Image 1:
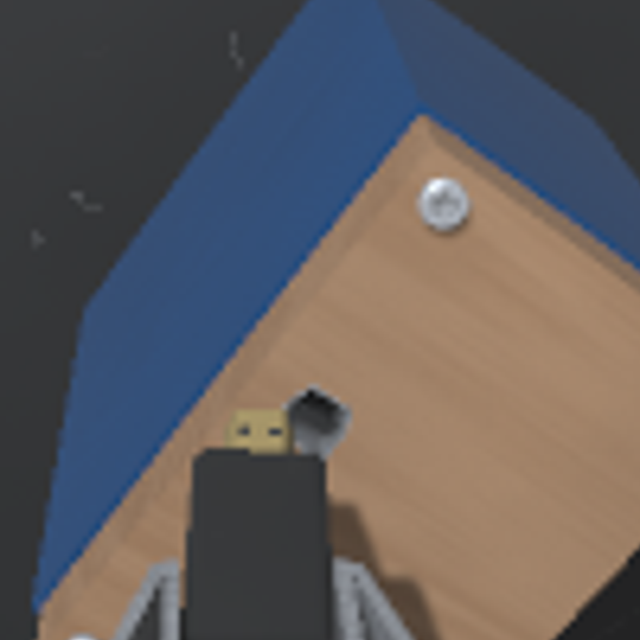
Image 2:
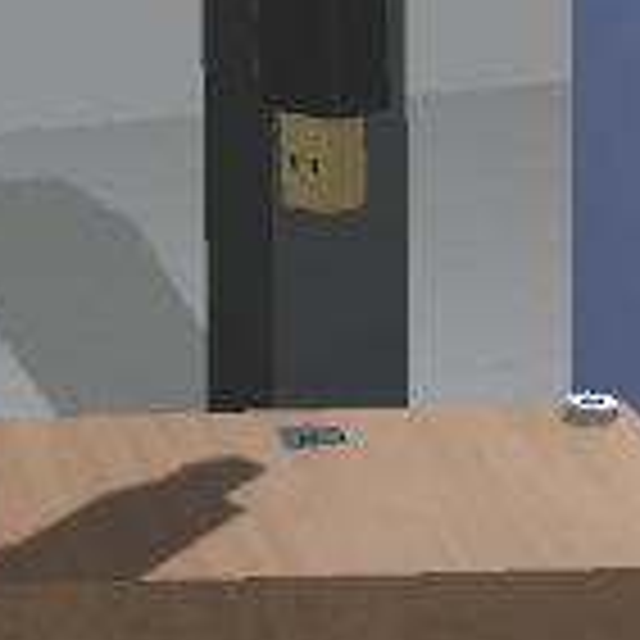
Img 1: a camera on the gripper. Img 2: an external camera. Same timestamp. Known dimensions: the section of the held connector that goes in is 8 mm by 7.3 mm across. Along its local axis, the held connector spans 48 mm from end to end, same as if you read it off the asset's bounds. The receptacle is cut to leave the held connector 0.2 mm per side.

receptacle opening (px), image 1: (314, 421)
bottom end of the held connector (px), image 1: (259, 435)
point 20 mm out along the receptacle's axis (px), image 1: (322, 495)
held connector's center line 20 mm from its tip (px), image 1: (258, 524)
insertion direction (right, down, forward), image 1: [0.01, -0.54, 0.84]
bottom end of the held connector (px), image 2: (328, 204)
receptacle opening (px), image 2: (312, 435)
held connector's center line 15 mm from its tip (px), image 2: (323, 84)
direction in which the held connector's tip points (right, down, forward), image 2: [0.06, 0.99, 0.11]
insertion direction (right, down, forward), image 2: [0.03, 0.99, 0.13]
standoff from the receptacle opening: 25.2 mm
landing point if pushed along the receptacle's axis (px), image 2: (329, 404)
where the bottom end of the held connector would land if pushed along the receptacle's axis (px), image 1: (254, 346)
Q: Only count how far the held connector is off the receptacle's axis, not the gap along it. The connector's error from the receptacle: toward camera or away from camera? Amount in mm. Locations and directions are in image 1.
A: Toward camera, 11.7 mm.
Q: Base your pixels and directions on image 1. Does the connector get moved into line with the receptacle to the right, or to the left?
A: right
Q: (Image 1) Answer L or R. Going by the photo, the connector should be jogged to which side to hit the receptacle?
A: R
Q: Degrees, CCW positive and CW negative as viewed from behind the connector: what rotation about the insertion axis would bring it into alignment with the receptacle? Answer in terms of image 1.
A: -34°
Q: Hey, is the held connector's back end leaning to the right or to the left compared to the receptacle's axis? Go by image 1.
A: left
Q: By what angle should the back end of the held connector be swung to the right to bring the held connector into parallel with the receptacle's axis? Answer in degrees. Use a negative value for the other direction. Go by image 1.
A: 2
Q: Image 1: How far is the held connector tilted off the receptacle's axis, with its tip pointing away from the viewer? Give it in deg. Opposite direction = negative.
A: -1
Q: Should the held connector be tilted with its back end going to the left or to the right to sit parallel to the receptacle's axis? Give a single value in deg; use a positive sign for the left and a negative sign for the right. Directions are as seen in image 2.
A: -2
